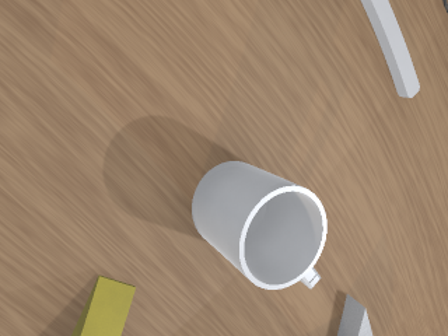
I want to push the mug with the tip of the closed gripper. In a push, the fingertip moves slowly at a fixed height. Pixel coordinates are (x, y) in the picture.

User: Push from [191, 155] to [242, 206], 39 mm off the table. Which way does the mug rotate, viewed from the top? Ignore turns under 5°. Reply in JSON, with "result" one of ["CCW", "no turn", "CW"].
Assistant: {"result": "no turn"}
